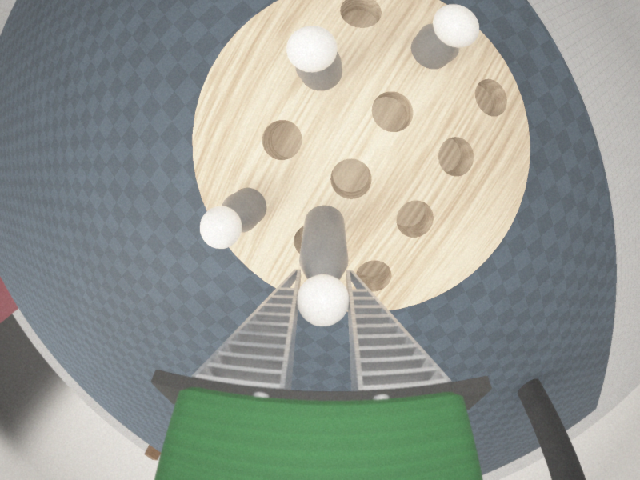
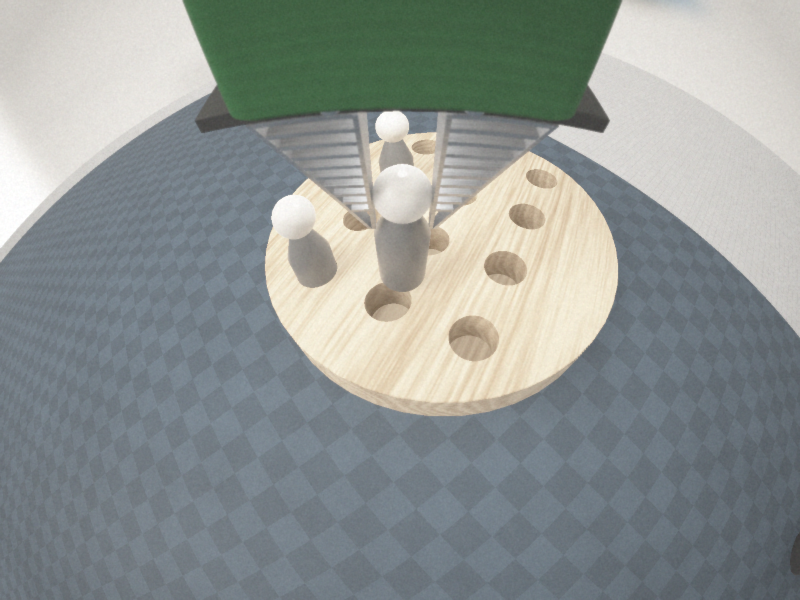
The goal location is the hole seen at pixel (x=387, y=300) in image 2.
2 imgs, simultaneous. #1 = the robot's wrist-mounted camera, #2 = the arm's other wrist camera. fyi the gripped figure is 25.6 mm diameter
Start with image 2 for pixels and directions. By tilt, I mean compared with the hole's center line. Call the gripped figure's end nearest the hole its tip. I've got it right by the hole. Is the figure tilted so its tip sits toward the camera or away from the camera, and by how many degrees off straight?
Tip away from the camera, 12.8°

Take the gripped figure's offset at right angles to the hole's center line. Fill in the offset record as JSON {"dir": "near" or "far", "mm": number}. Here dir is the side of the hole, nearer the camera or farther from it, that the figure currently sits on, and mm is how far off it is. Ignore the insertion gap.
{"dir": "far", "mm": 15}

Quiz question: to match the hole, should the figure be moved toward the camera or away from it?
Toward it

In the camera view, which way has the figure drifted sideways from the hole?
To the right

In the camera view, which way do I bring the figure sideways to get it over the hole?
To the left

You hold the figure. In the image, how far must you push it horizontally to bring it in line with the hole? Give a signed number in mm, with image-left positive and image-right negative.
+11 mm

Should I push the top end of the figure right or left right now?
Left

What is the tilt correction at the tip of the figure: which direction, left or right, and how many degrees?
Right, 2.6°

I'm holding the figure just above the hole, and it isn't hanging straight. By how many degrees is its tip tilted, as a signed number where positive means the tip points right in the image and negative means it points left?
-2.6°
